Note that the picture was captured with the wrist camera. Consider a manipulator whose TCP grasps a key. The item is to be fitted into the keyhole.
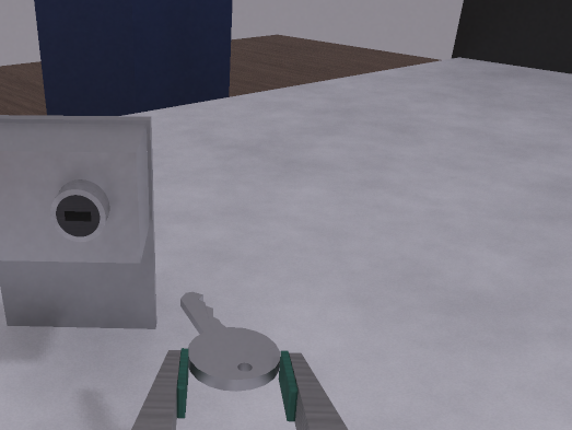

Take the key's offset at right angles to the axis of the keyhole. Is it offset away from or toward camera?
Away
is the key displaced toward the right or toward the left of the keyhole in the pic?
toward the right
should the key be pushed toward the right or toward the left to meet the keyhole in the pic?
toward the left
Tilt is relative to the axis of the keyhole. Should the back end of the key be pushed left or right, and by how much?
Left, 21°
